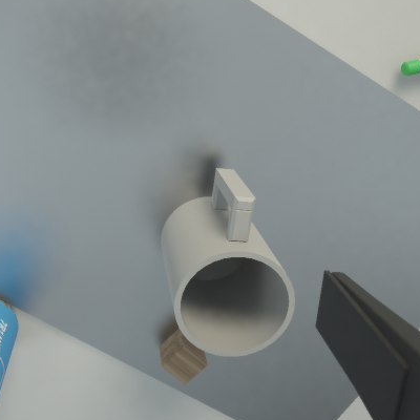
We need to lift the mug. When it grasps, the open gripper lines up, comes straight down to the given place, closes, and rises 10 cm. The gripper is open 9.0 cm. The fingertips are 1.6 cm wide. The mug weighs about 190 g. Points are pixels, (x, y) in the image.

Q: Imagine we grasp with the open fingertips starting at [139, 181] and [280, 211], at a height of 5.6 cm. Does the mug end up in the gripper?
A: Yes.
